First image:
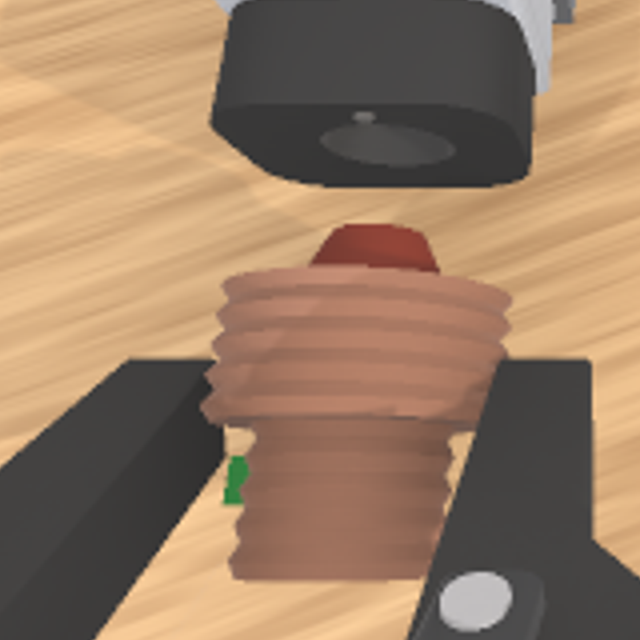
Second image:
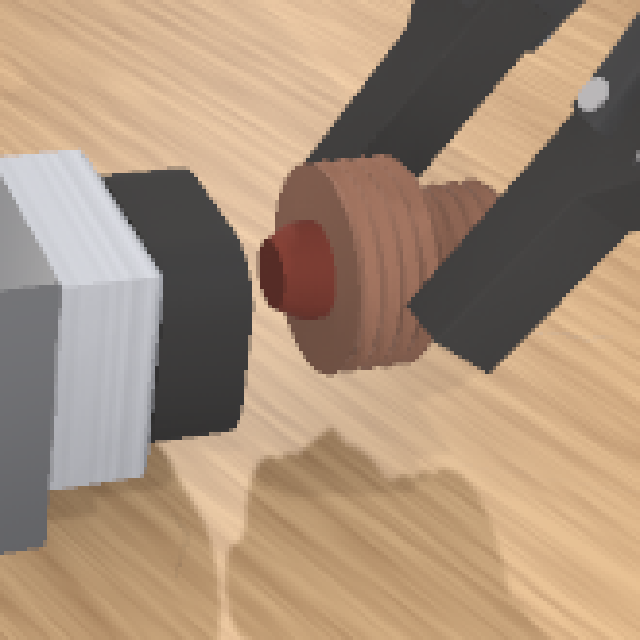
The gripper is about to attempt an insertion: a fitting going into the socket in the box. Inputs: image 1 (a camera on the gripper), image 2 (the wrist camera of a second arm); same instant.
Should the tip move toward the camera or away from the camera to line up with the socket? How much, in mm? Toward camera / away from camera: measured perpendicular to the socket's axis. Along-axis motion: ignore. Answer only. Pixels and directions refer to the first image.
toward, 0.1 mm
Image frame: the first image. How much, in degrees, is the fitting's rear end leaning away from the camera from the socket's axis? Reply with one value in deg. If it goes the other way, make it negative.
0
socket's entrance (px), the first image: [388, 146]
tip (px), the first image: [379, 234]
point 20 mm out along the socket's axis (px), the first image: [366, 332]
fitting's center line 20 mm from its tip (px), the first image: [355, 435]
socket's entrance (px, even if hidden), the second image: [202, 282]
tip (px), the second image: [270, 274]
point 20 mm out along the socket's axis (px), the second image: [340, 265]
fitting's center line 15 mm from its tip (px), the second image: [372, 262]
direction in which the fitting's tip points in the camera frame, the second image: [-0.95, 0.10, -0.30]
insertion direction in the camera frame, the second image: [-0.95, 0.10, -0.31]
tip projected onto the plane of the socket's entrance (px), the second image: [202, 282]
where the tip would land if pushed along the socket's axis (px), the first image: [389, 146]
